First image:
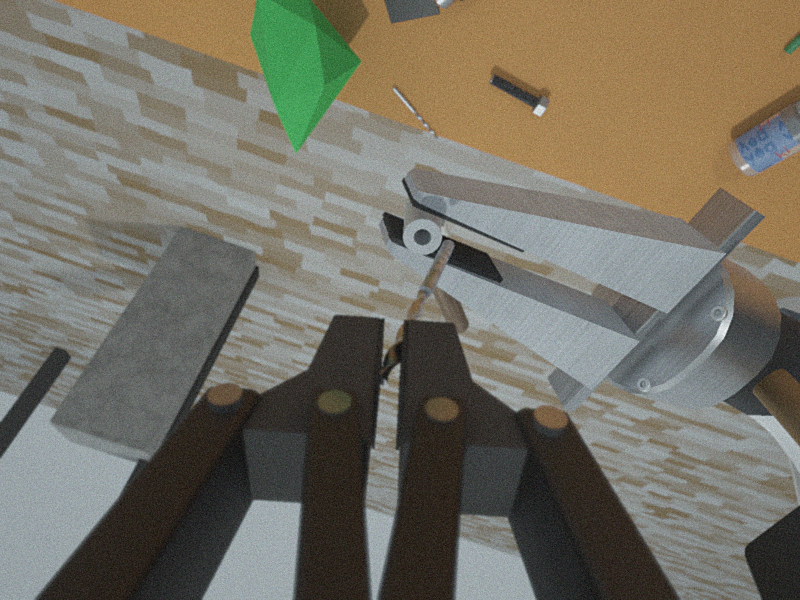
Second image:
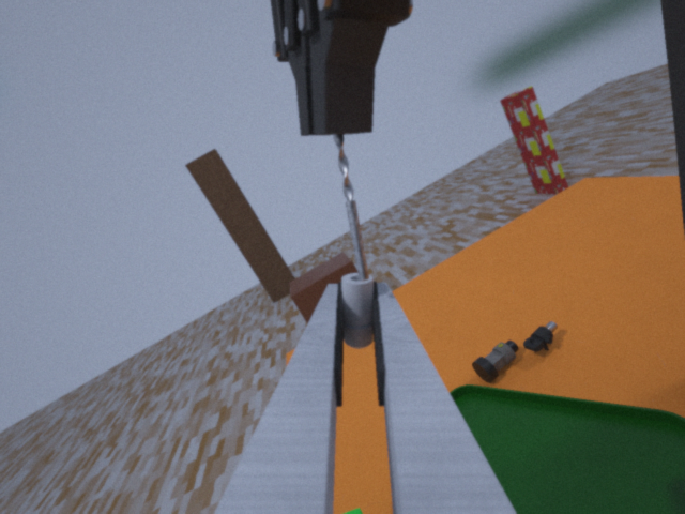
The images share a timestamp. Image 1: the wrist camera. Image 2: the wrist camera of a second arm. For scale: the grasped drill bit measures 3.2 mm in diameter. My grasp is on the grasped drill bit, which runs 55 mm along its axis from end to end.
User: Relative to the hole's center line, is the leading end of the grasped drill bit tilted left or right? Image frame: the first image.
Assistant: Right
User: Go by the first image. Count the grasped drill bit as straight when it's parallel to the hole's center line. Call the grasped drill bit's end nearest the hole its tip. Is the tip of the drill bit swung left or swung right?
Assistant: It's swung right.
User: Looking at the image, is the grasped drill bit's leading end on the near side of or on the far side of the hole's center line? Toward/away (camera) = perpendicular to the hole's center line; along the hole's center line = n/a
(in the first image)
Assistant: Far side
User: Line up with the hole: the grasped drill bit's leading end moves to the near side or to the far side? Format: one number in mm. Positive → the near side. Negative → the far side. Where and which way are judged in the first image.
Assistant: +1.9
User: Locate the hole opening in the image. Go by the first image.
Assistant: x=422, y=237
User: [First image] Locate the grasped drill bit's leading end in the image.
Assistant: x=448, y=244
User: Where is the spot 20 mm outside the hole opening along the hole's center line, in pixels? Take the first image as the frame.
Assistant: x=423, y=272
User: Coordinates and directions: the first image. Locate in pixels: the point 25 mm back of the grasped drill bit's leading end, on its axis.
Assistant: x=424, y=294
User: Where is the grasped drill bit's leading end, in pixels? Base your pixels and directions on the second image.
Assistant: x=364, y=280
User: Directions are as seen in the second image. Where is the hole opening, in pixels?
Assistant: x=357, y=278
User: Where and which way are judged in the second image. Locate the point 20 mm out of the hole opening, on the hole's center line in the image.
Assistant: x=356, y=218
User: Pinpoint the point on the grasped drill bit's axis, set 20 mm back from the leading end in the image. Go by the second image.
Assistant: x=352, y=216
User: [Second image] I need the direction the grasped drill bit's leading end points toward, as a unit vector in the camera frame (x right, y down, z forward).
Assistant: [0.18, 0.98, 0.08]
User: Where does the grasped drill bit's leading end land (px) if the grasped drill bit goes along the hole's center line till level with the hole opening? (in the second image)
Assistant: x=364, y=285
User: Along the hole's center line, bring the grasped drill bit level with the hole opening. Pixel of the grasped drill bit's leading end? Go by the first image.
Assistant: x=448, y=241
